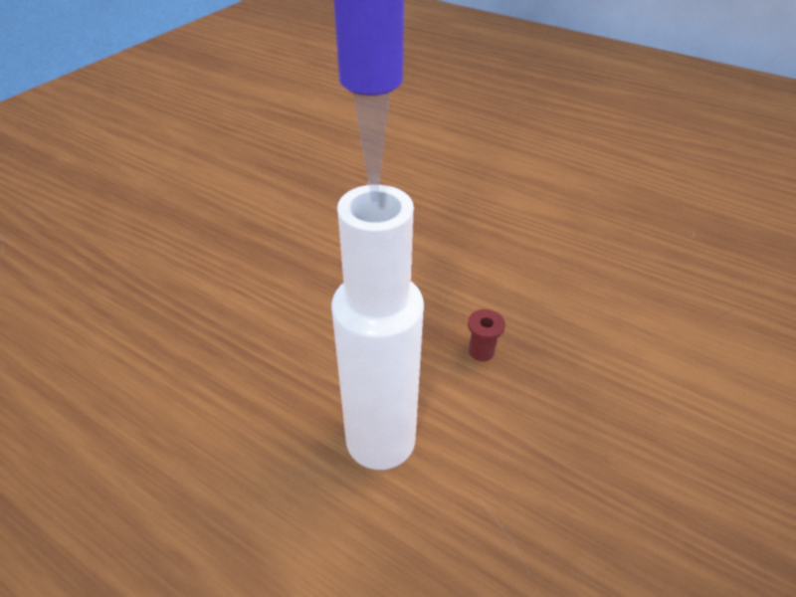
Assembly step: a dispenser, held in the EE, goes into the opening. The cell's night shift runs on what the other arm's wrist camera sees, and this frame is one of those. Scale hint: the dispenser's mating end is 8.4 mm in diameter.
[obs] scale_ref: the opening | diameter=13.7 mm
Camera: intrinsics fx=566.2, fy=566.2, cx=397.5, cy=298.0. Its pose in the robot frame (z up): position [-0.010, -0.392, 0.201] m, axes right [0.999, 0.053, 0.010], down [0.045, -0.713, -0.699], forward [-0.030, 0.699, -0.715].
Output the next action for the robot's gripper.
It's lined up and straight, so slide it straight in.
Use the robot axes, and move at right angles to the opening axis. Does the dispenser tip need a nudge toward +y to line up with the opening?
No
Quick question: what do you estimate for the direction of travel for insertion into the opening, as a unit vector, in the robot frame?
[0.00, 0.00, -1.00]
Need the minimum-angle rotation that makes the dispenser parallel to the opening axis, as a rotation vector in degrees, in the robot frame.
[0, 0, 0]
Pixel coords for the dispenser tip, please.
x=374, y=200
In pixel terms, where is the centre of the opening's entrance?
x=375, y=206
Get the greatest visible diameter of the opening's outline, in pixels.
53
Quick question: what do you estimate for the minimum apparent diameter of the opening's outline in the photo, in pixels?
32
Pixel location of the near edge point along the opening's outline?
x=375, y=223
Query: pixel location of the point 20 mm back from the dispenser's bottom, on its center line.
x=372, y=128
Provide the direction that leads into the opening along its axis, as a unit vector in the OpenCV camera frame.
[-0.01, 0.70, 0.71]
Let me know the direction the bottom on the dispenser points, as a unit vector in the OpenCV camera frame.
[-0.01, 0.70, 0.71]
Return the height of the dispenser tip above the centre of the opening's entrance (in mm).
1.4
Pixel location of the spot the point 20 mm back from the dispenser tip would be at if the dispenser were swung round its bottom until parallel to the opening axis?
x=372, y=128
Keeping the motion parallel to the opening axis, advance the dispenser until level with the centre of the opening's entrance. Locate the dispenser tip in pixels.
x=374, y=204
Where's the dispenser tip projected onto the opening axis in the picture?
x=375, y=202
